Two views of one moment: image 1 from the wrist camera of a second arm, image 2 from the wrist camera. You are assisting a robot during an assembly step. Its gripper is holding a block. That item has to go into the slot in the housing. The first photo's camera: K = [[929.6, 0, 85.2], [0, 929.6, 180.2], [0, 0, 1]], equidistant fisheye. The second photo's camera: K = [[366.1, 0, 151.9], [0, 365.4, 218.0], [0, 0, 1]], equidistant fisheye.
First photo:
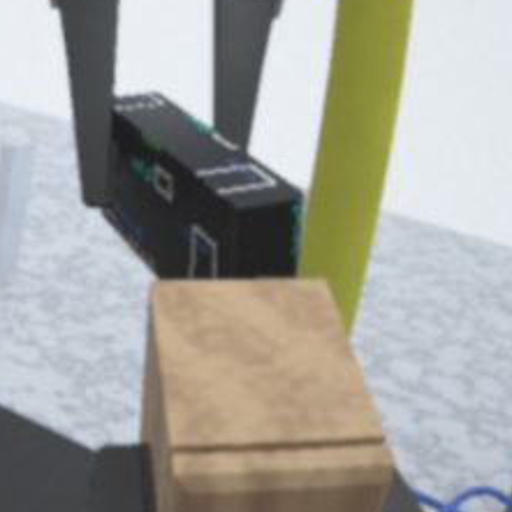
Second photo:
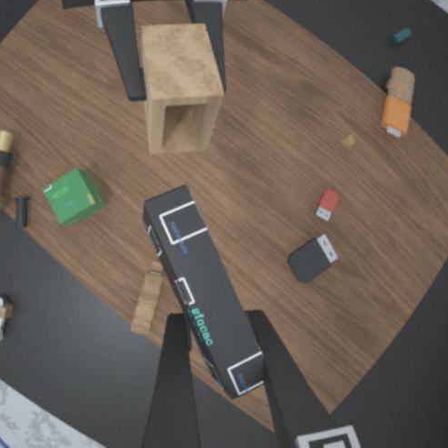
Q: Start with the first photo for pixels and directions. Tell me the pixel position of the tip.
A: (265, 276)

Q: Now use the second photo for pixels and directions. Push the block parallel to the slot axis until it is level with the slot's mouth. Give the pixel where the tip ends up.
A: (152, 130)

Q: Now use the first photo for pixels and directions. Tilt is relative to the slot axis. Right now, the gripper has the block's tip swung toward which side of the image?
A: Right

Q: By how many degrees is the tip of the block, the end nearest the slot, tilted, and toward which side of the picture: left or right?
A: 19.1° to the right

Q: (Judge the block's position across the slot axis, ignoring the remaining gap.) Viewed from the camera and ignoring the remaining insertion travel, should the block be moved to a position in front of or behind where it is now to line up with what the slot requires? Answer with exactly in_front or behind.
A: in_front

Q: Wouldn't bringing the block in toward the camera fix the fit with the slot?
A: Yes

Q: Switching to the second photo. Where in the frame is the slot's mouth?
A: (183, 127)

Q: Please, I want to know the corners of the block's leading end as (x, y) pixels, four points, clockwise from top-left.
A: (145, 200), (183, 184), (174, 205), (143, 218)

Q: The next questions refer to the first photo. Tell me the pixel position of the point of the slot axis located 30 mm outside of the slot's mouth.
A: (201, 280)

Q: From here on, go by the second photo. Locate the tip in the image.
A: (161, 203)

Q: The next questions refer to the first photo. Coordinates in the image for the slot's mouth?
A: (224, 387)

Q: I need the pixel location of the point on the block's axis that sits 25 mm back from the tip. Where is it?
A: (208, 224)

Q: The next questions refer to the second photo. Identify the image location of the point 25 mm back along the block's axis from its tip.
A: (189, 266)

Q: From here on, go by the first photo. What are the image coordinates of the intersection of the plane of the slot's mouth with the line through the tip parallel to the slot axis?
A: (299, 386)

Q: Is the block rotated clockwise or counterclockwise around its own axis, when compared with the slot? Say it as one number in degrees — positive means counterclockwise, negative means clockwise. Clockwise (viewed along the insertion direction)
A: 0.0

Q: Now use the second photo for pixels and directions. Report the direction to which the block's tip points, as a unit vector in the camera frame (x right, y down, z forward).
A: [-0.40, -0.90, 0.16]

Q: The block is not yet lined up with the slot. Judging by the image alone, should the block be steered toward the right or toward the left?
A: Toward the right

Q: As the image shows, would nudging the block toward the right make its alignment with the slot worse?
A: No

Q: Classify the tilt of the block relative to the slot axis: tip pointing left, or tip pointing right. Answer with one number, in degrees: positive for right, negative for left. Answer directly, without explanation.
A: -16.6
